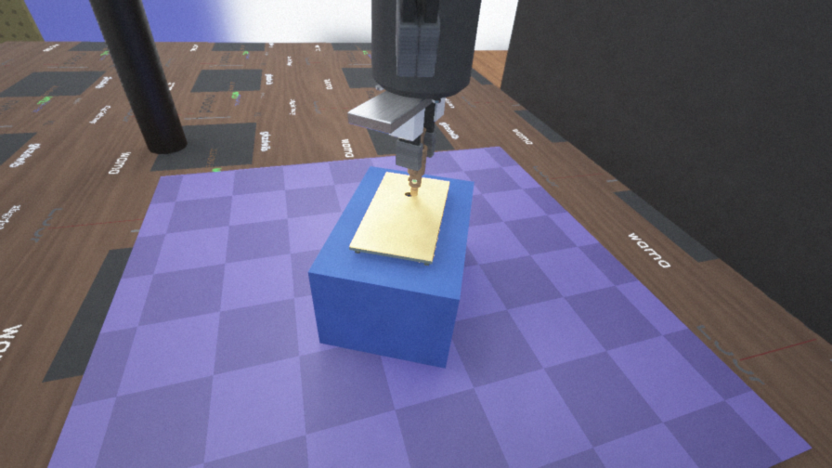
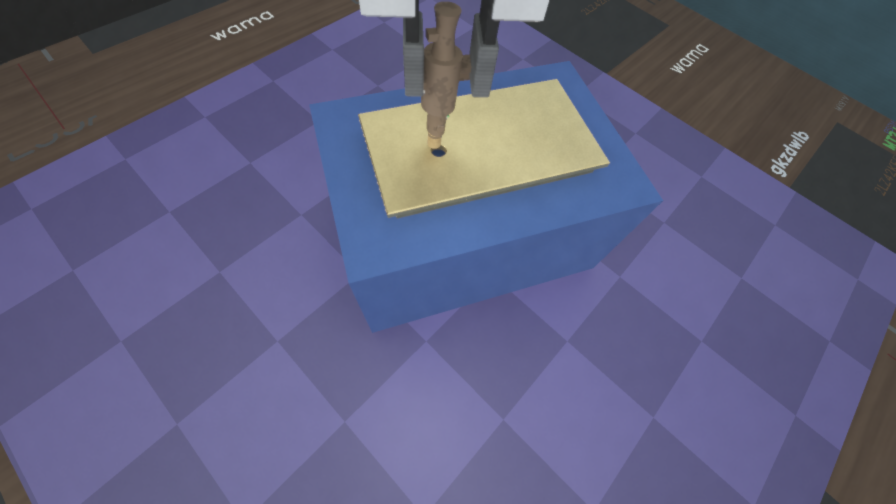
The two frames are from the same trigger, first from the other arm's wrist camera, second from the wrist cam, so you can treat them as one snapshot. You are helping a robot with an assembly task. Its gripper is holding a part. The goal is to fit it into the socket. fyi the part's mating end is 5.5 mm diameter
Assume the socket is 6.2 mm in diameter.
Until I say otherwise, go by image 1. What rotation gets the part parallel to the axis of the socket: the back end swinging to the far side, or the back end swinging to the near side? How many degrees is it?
3° to the far side

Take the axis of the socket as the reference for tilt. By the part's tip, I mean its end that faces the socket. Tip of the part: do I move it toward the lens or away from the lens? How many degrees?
Toward the lens, 3°

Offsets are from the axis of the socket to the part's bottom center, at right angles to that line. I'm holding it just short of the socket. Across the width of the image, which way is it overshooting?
To the right.

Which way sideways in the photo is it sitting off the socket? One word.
right

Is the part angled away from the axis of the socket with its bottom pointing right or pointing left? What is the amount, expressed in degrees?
1° left

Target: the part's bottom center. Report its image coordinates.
x=413, y=194

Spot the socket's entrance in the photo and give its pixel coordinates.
x=408, y=194

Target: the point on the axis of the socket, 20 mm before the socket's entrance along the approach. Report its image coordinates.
x=410, y=169

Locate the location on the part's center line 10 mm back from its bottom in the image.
x=415, y=182

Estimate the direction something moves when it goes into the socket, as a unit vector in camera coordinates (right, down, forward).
[-0.06, 0.77, 0.63]

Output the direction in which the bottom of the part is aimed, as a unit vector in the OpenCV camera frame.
[-0.08, 0.73, 0.67]

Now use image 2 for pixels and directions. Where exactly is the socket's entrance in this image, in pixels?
x=438, y=150

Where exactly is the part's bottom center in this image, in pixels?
x=434, y=143

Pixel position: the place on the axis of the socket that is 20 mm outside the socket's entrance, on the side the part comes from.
x=441, y=110

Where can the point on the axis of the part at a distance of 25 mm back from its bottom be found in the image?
x=439, y=89

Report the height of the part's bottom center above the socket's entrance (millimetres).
0.3

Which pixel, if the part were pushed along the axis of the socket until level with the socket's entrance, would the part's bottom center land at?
x=433, y=144

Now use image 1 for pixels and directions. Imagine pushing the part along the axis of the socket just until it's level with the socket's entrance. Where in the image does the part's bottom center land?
x=413, y=194
